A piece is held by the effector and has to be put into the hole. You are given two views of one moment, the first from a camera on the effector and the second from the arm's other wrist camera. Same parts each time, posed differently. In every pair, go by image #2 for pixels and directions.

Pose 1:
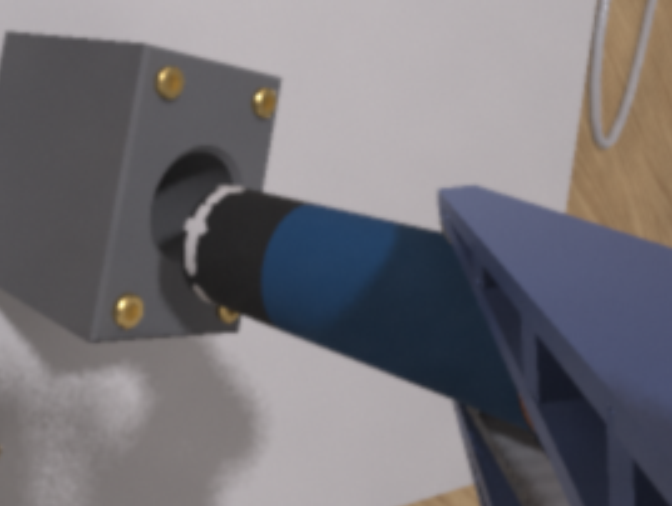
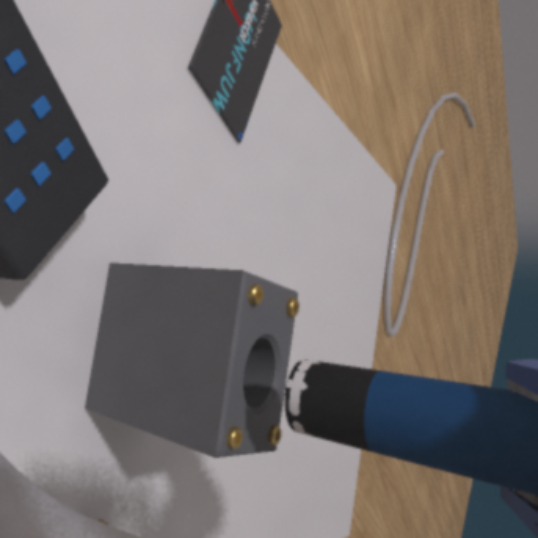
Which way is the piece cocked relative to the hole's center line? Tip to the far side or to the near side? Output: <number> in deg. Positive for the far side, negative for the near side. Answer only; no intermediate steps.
1
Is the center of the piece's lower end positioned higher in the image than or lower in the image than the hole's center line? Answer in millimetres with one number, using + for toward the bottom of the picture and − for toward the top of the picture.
3.3
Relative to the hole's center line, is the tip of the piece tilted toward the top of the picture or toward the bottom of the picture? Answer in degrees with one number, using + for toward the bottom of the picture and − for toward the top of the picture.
2
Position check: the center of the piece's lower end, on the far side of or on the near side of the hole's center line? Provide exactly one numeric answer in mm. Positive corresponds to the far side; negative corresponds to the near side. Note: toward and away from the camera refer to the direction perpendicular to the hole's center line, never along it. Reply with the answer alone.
-5.8
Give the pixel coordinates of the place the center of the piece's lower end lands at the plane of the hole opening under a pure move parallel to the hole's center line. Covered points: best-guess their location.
(251, 383)
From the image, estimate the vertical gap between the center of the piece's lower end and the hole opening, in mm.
12.3 mm

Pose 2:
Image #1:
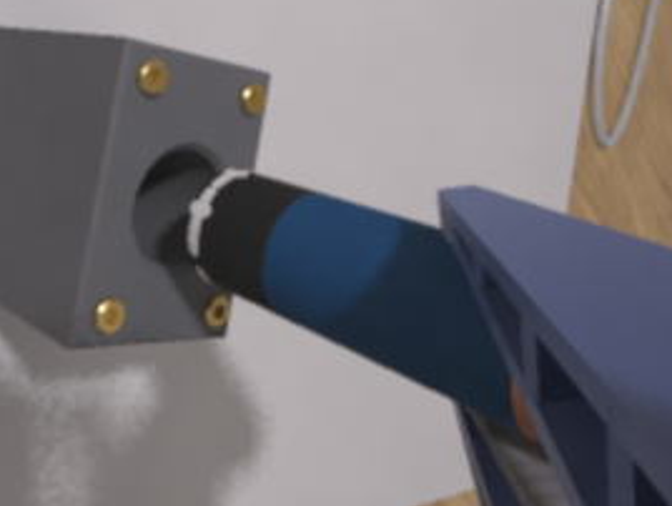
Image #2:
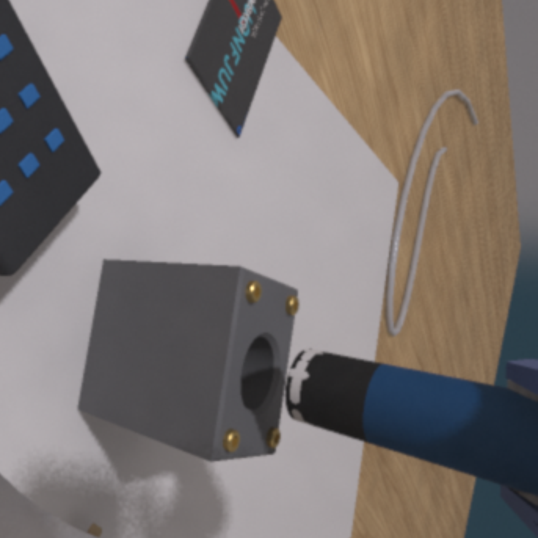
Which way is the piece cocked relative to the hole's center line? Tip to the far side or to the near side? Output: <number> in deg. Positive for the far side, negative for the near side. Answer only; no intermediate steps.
2
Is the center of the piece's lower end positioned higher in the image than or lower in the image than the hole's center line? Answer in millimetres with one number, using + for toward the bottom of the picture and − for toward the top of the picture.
0.3
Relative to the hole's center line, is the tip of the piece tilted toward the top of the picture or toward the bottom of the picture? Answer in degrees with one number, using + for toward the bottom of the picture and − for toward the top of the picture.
-2
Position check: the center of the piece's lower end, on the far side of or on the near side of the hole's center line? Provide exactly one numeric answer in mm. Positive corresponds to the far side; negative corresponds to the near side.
0.1
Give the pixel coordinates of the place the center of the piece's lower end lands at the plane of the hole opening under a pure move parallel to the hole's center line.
(261, 375)
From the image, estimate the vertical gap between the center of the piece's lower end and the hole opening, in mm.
10.1 mm

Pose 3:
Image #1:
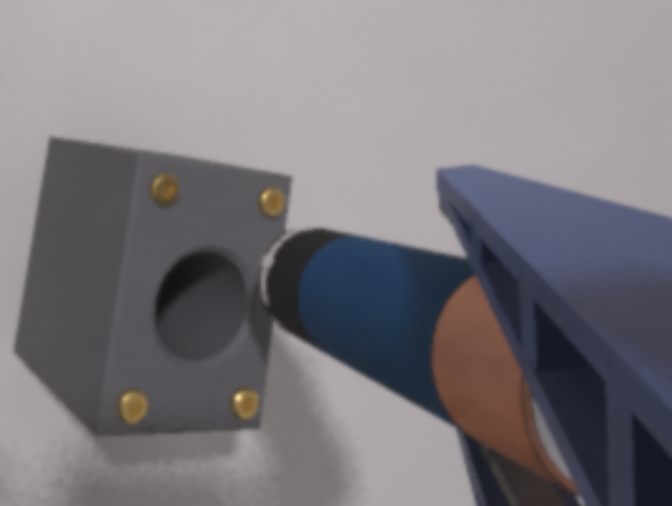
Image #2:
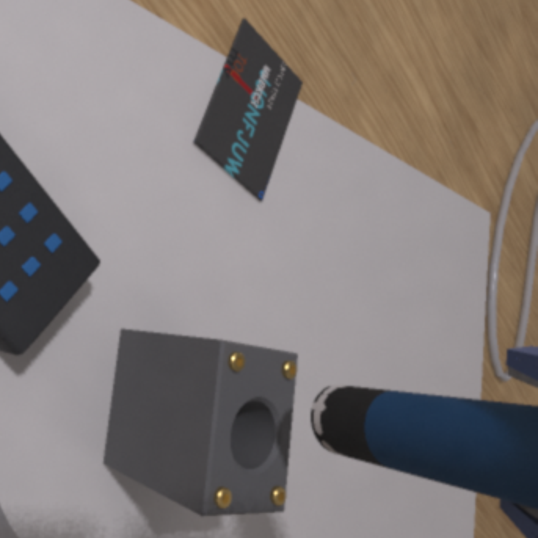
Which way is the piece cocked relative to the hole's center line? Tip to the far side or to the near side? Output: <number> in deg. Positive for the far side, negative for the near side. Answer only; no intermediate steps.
16
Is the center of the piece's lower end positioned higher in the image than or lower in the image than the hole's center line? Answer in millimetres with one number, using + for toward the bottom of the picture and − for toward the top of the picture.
-10.3
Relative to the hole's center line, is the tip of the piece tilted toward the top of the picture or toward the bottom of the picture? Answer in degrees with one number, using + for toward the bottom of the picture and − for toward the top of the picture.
1
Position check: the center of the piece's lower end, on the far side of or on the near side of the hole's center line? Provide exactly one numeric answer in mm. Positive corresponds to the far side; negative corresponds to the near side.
6.3
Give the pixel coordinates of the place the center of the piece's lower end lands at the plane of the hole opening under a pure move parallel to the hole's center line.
(276, 404)
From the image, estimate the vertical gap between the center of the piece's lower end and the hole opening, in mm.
18.5 mm

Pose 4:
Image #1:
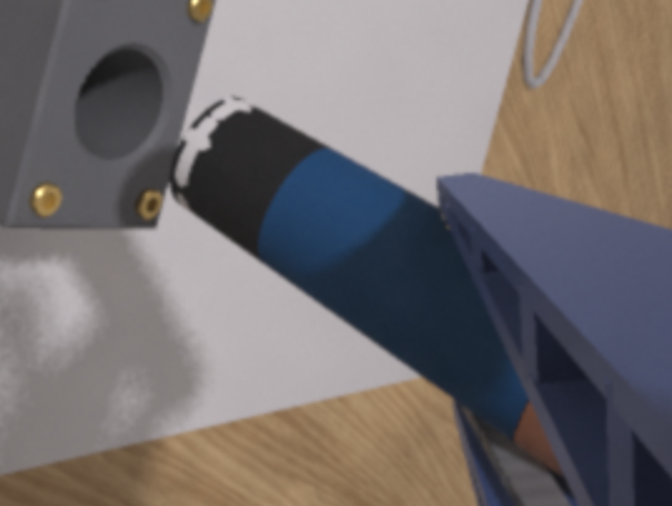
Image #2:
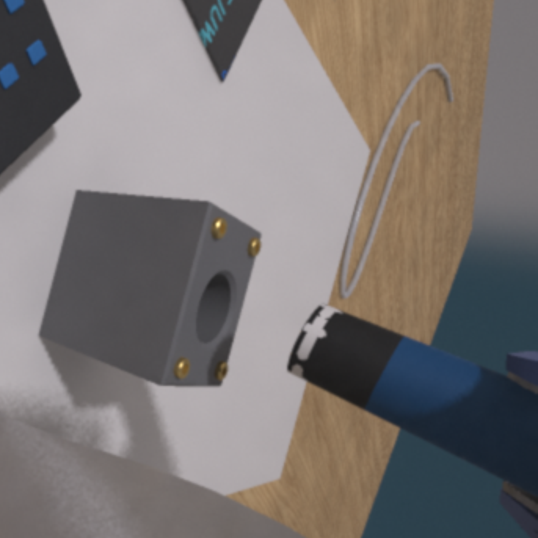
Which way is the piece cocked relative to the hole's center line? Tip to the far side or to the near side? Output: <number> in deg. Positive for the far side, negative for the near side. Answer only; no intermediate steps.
-6
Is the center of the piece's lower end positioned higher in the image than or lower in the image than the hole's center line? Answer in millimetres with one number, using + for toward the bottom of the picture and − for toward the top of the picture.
1.4
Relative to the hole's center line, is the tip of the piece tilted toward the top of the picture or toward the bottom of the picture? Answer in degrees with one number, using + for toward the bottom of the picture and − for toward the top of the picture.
-10
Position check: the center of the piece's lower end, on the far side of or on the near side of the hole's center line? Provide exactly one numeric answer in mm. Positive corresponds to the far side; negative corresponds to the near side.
-3.3
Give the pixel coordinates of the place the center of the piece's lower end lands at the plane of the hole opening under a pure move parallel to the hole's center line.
(210, 313)
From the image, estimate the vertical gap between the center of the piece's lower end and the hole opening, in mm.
24.1 mm

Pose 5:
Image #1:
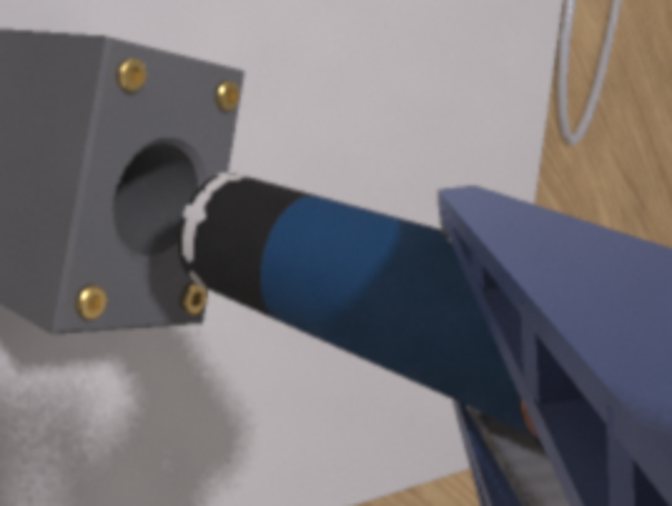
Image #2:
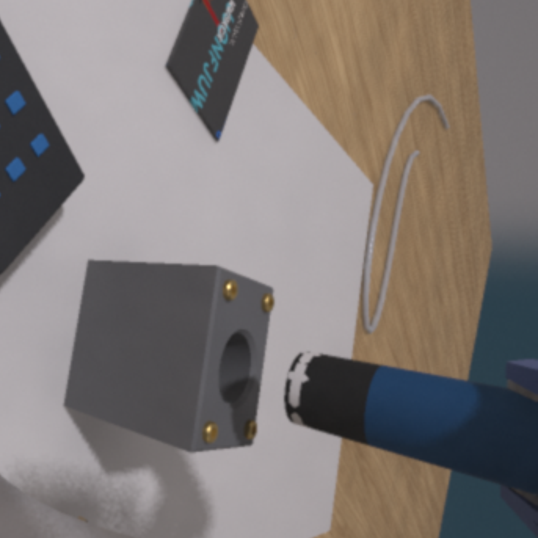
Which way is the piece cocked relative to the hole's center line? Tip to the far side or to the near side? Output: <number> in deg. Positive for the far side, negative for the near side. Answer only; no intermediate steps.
1
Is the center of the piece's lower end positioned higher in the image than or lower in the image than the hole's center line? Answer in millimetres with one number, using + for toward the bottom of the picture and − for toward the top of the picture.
1.3
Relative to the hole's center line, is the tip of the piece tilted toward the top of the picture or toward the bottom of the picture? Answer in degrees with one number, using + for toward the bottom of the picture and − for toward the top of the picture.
-1
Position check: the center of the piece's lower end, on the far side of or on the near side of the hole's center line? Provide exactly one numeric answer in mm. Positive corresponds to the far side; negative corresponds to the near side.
-3.0
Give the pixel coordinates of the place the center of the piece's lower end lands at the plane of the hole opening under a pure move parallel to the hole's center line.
(233, 372)
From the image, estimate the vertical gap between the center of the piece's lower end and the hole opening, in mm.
17.1 mm
